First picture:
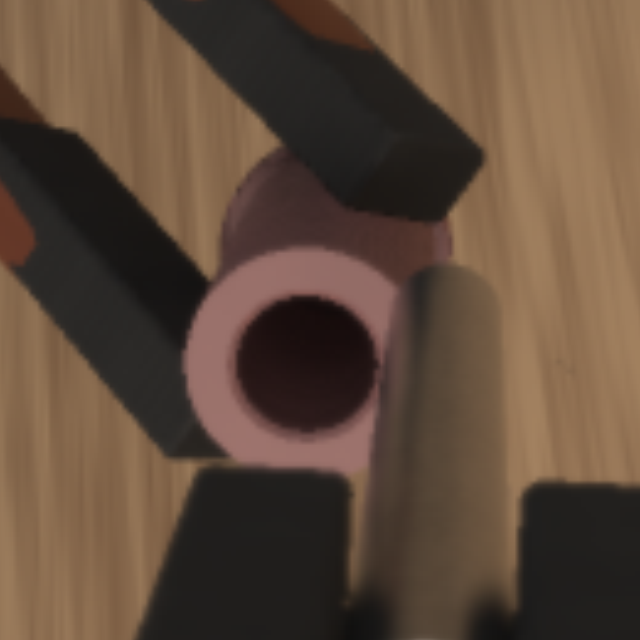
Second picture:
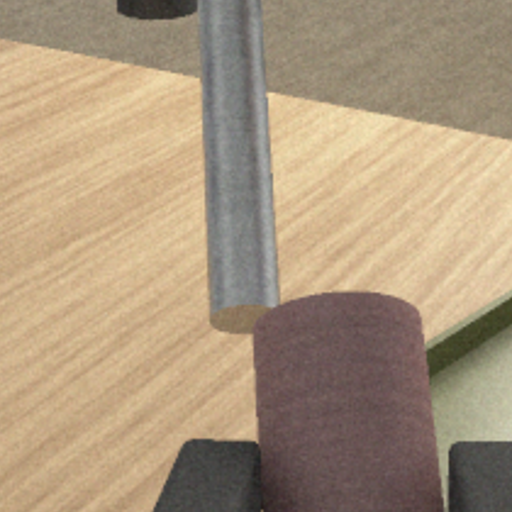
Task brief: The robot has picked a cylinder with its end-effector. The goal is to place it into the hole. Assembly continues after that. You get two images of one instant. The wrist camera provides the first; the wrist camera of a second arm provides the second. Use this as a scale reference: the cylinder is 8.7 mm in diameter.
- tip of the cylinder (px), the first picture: [446, 317]
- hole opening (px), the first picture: [306, 366]
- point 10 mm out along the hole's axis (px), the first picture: [296, 403]
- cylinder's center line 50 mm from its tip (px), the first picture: [433, 550]
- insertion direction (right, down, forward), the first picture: [-0.02, -0.18, 0.98]
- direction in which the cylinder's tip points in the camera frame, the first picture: [-0.02, -0.18, 0.98]
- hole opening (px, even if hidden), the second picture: [337, 328]
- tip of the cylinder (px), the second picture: [245, 319]
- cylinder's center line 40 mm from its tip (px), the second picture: [231, 48]
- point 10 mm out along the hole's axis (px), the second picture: [330, 250]
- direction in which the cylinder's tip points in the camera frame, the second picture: [0.09, 0.90, -0.42]
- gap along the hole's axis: 5 mm
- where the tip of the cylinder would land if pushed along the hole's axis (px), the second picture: [247, 356]
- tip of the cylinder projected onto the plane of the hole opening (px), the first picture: [447, 302]

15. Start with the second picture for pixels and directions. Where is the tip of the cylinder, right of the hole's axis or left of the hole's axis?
left

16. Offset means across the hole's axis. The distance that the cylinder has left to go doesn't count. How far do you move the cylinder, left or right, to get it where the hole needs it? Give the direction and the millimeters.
11 mm right

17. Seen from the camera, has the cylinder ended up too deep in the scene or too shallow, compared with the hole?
Too deep

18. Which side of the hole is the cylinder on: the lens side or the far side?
the far side

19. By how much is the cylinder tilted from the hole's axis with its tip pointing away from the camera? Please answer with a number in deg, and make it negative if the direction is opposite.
0
